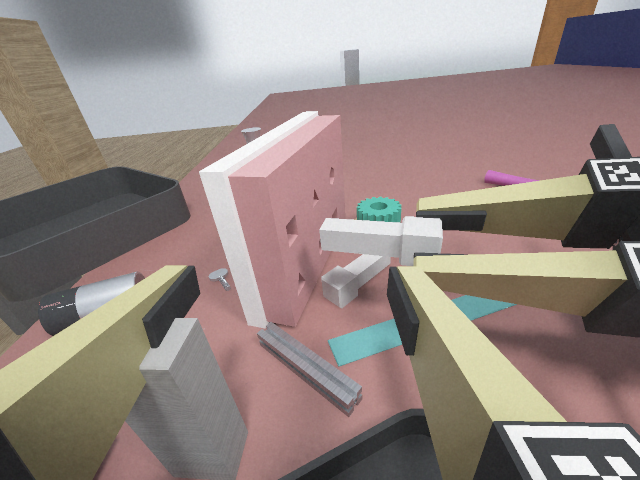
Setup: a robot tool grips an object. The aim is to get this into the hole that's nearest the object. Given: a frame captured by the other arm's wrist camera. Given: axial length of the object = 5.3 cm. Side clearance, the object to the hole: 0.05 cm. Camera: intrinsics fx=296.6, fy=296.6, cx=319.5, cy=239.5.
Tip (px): (323, 233)
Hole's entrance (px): (292, 230)
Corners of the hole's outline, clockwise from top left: (295, 214), (298, 234), (289, 247), (285, 226)
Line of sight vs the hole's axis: 67°
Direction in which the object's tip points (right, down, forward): [-0.95, -0.08, 0.29]
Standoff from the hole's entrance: 16.7 mm
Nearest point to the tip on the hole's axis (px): (323, 233)
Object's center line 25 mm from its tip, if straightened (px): (375, 238)

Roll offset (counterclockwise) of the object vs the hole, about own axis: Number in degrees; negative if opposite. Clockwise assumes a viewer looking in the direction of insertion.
0

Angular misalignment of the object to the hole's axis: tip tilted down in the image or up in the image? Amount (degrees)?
0°

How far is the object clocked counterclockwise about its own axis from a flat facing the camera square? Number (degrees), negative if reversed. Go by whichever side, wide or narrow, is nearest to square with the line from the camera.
33

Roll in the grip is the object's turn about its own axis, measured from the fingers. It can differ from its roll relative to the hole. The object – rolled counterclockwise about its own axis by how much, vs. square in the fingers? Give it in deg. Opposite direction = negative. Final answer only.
-22

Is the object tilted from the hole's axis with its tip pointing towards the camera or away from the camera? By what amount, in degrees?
0°
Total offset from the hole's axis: 0.2 mm
